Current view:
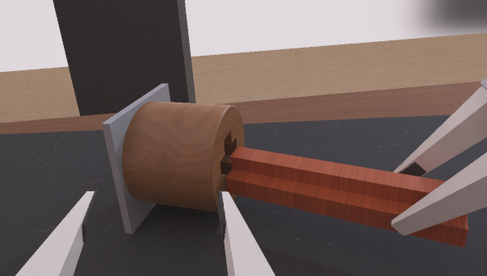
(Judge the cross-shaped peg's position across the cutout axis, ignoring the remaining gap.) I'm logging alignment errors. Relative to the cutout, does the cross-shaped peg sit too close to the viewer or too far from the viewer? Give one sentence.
It sits too far from the viewer.

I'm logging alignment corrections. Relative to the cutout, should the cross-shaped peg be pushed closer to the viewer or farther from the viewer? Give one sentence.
It should be pushed closer to the viewer.

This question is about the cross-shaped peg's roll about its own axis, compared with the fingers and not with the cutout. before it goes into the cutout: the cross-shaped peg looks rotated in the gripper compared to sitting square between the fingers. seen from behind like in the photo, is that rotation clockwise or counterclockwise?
counterclockwise

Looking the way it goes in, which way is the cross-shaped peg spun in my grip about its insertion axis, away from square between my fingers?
Counterclockwise

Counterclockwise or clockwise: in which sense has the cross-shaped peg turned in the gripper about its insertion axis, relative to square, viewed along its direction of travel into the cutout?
Counterclockwise

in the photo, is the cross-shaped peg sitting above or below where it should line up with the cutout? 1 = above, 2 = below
2

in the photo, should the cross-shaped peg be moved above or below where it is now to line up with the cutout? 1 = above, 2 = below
1

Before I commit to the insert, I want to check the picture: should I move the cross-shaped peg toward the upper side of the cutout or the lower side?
Move it toward the upper side in the picture.

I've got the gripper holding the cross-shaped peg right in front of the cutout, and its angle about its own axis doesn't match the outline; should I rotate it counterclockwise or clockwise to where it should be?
Rotate it 6.4° clockwise.

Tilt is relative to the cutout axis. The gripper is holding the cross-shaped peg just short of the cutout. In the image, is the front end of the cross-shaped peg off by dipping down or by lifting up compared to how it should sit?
up

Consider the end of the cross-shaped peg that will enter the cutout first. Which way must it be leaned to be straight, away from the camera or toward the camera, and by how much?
Toward the camera, 7.8°

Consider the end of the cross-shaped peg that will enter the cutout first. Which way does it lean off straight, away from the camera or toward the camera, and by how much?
Away from the camera, 7.8°
